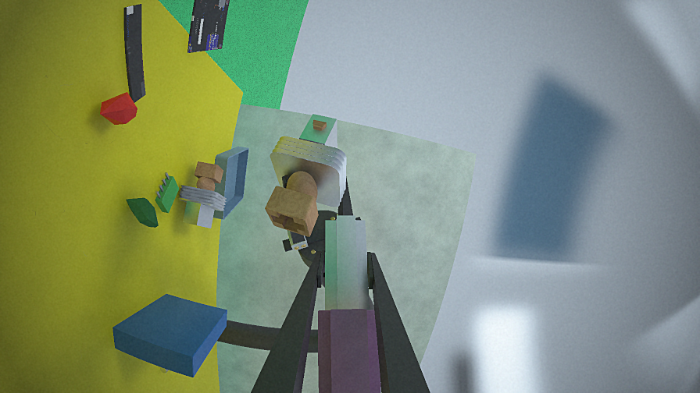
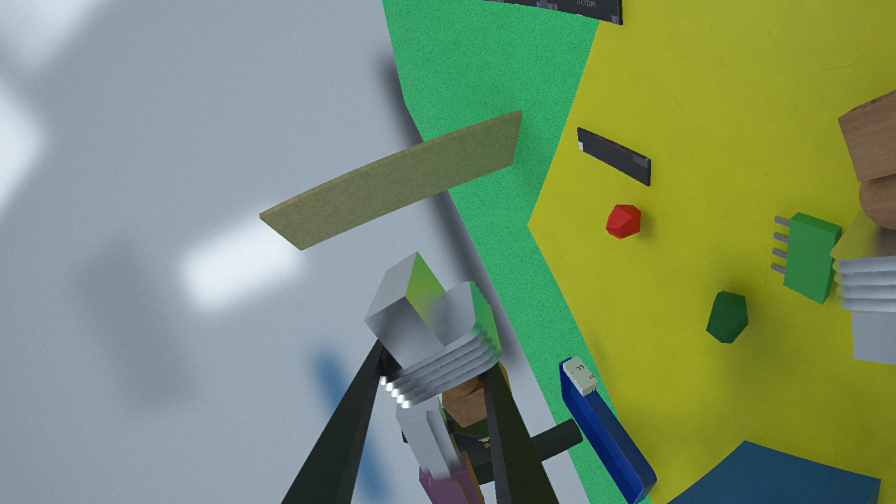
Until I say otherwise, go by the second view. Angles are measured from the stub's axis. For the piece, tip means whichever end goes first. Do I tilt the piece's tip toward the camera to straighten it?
No.

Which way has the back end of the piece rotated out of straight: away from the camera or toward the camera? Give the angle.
Away from the camera, 4°

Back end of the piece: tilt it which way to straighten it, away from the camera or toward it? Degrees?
Toward the camera, 4°

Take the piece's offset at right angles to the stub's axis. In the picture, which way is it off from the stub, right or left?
right

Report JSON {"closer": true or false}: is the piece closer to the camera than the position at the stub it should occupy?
{"closer": true}

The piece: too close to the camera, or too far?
Too close

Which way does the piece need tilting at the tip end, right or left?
Left

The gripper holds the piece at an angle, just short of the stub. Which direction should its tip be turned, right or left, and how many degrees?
Left, 18 degrees
